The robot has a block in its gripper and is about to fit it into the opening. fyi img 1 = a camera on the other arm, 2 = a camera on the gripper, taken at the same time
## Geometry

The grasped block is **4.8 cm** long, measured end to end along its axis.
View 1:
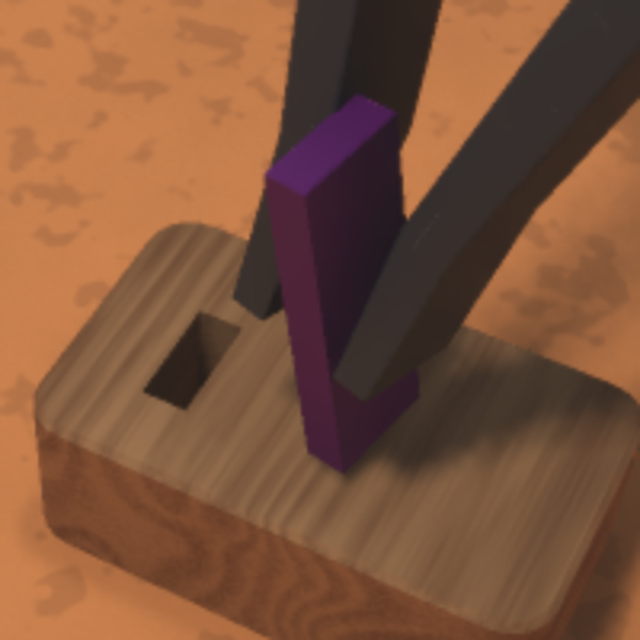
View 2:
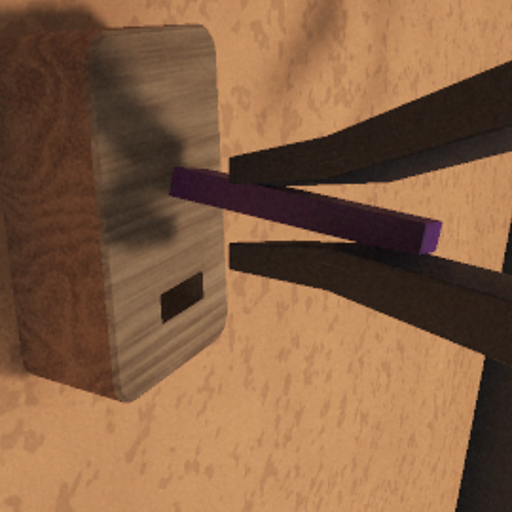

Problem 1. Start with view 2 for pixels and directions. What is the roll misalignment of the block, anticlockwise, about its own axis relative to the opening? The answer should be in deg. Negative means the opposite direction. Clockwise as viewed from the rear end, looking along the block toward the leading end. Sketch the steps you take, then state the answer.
Across its leading end, its midline runs from (186, 195) to (191, 167)
Matched to the opening, that would run from (188, 195) to (190, 168)
So it's rolled about 14° clockwise
Final answer: -14

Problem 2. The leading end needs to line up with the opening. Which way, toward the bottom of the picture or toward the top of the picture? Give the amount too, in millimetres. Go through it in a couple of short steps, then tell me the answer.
Leading end at (189, 181), opening at (182, 296)
Gap along the axis ≈ 2.6 mm
Pushed straight in, it lands at (178, 180)
Its miss has a component of 114.0 px toward the top of the picture
Scale that way ≈ 4.87 px/mm
Offset = 114.0 / 4.87 = 23.4 mm
Final answer: 23.4 mm down

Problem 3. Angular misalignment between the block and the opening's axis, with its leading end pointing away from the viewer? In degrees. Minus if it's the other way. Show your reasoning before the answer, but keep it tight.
Leading end at (189, 181)
30 mm back along its center line: (331, 215)
If it were straight, that would be at (330, 194)
The difference has a component of 6.7 px away from the viewer
At about 2.17 px/mm, that's 6.7 / 2.17 = 3.1 mm
Its rear end leans asin(3.1 / 30) = 6° that way, so its leading end points toward the viewer
Final answer: -6

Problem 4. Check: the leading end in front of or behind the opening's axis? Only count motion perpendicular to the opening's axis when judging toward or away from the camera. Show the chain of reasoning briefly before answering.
View 2: leading end at (189, 181), opening at (182, 296)
View 1: leading end at (364, 426), opening at (193, 359)
Let g be the gap along the axis, d the offset away from view 2's camera, and s the offset downward in view 2
s ≈ -23.4 mm
In view 2 it looks -3.1 mm out along the axis: 0.84 g + 0.53 d + 0.05 s = -3.1
In view 1 it looks -8.0 mm out along the axis: 0.64 g - 0.51 d + 0.58 s = -8.0
Solving: g = 2.6 mm, d = -7.7 mm
Final answer: In front

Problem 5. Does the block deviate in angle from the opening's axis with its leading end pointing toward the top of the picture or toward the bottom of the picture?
Up

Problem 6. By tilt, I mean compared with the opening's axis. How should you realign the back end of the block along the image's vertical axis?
Tilt it up
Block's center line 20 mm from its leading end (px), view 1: (351, 319)
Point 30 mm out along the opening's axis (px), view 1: (194, 196)
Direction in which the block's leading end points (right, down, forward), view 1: [0.16, 0.64, 0.75]
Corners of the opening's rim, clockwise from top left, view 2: (159, 294), (202, 270), (203, 298), (162, 324)
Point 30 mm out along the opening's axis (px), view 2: (315, 322)
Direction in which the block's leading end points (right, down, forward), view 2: [-0.86, -0.22, 0.45]
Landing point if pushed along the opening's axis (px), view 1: (362, 438)
